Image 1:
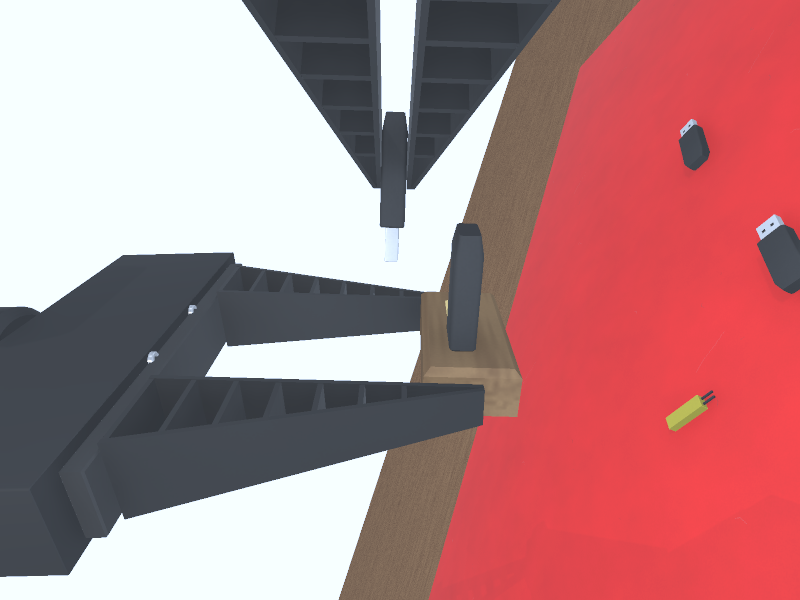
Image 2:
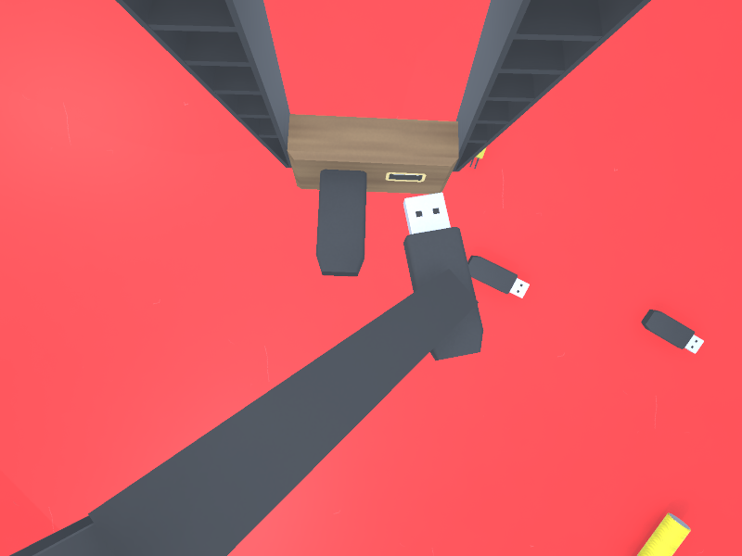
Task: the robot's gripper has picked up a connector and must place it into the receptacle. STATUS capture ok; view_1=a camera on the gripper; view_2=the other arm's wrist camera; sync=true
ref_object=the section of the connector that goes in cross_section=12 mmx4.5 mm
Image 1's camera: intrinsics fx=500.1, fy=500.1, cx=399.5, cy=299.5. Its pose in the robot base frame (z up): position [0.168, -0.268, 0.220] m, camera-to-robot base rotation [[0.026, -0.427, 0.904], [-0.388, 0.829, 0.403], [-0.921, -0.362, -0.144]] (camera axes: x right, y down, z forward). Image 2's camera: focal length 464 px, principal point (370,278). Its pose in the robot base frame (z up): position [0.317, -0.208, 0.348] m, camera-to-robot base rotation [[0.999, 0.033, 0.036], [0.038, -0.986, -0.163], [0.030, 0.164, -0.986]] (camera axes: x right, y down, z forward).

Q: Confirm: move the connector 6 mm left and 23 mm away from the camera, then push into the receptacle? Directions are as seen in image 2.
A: No. Tilt the connector's rear end 11.8° left and 2.4° toward the camera, pivoting on its tip. Then make that move, and guide it straight in.

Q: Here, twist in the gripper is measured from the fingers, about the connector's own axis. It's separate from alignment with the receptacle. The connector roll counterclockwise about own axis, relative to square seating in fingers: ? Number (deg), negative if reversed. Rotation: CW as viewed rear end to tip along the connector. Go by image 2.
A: -1.5

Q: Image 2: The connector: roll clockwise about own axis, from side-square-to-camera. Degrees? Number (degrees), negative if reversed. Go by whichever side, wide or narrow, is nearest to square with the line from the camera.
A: 12.7

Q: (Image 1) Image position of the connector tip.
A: (391,259)

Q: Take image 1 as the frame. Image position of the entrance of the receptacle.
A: (455,308)

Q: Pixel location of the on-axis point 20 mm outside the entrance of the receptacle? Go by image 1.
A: (458,257)

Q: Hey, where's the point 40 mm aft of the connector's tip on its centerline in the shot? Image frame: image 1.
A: (395,143)

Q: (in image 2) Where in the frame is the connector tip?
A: (422,197)

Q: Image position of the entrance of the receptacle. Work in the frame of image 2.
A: (405,177)

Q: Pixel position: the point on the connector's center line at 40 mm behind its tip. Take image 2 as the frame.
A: (450,324)

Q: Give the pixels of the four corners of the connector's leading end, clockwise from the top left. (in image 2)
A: (404,198), (442,191), (440,197), (402,203)

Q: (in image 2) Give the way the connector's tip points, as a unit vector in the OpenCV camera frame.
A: [-0.18, -0.96, 0.19]

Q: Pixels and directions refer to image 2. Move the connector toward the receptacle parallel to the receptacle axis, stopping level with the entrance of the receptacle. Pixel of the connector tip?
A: (422,145)

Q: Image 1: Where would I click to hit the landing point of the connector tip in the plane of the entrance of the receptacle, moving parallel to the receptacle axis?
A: (391,303)
